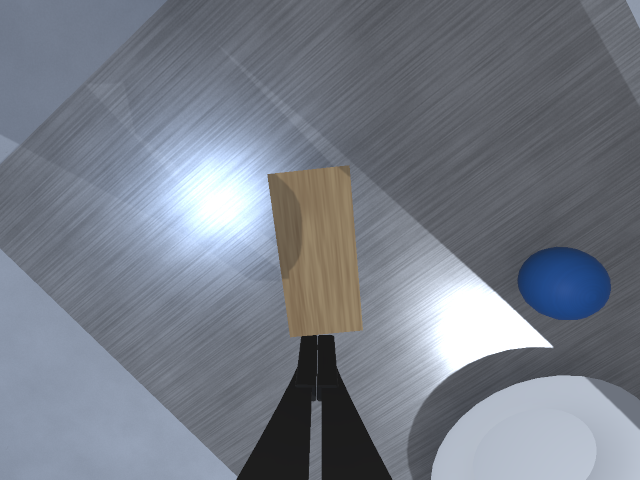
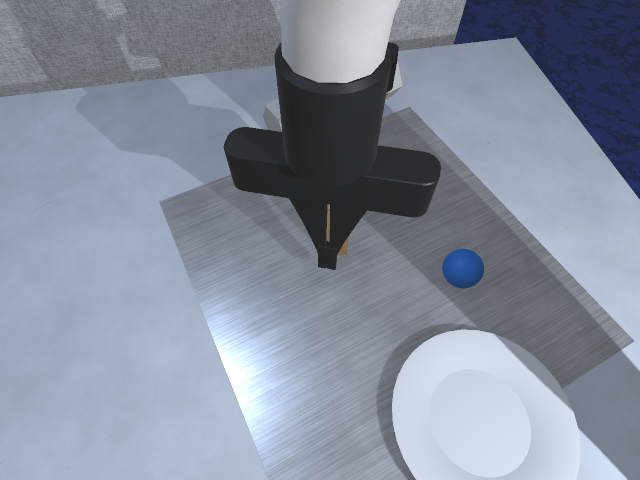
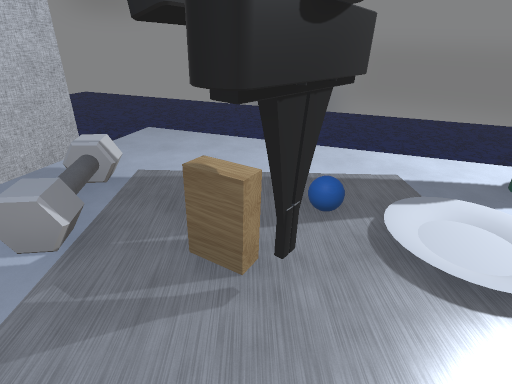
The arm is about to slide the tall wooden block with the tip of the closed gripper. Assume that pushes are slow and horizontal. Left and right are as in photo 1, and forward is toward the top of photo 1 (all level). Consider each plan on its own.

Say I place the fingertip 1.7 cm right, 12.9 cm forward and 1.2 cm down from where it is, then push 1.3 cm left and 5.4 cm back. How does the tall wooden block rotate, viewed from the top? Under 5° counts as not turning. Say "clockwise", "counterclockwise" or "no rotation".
no rotation

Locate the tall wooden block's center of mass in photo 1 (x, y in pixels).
(318, 232)

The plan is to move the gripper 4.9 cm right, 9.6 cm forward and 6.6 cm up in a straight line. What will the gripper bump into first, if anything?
The tall wooden block

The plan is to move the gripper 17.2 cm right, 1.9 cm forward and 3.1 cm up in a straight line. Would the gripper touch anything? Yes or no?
No

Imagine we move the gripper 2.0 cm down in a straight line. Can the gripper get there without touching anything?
Yes.

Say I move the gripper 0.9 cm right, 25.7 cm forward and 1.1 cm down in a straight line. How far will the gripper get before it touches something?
About 2.7 cm

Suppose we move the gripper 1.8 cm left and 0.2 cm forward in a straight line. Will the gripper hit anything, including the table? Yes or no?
No
